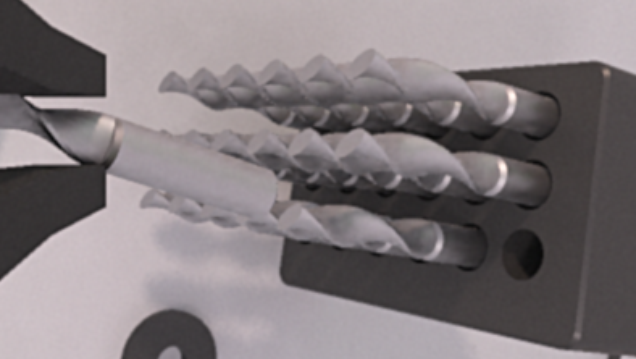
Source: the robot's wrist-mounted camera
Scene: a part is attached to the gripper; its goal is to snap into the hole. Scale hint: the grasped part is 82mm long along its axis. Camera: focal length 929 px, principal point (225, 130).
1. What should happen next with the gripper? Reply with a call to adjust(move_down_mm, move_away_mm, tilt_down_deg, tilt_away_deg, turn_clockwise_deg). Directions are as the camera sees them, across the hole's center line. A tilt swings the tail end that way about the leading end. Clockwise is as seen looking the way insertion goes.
adjust(3.1, 6.9, 7, 0, 0)
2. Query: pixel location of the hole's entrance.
(522, 254)
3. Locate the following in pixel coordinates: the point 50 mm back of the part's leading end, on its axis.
(35, 120)
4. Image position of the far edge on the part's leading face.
(253, 193)
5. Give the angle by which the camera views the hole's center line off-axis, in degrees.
39°
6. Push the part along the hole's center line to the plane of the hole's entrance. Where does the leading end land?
(546, 246)
